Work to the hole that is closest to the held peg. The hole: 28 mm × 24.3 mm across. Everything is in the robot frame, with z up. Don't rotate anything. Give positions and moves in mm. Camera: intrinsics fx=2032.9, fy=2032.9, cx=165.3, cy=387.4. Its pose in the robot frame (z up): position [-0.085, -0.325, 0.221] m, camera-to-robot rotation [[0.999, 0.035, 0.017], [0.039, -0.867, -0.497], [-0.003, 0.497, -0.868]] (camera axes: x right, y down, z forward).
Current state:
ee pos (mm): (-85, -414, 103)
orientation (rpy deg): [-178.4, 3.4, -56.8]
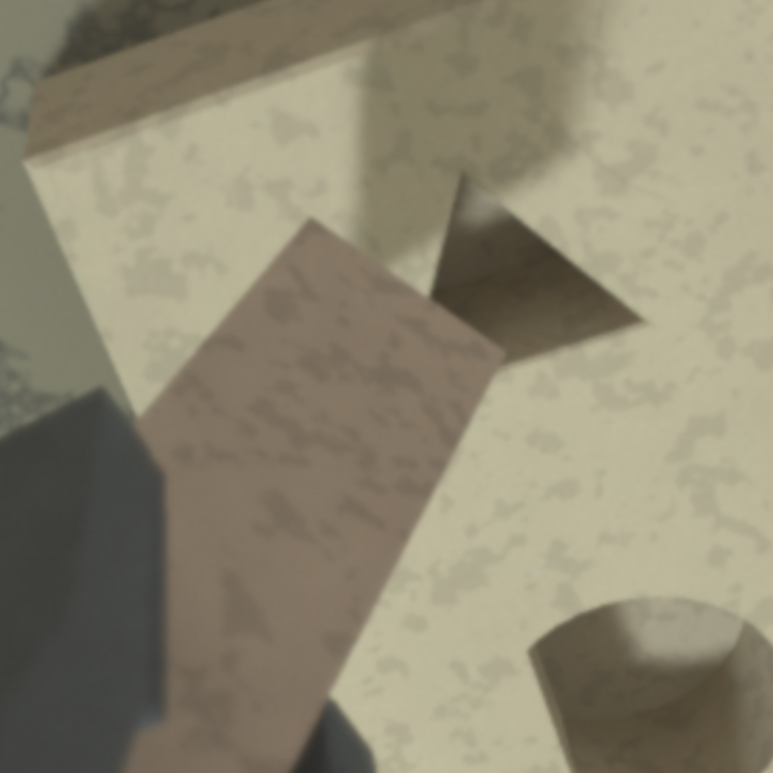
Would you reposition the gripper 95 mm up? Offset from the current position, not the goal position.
(0, 0, 95)

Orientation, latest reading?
[-178.4, 3.4, -56.8]

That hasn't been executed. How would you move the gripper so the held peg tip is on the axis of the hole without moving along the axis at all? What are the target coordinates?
(-69, -418, 103)
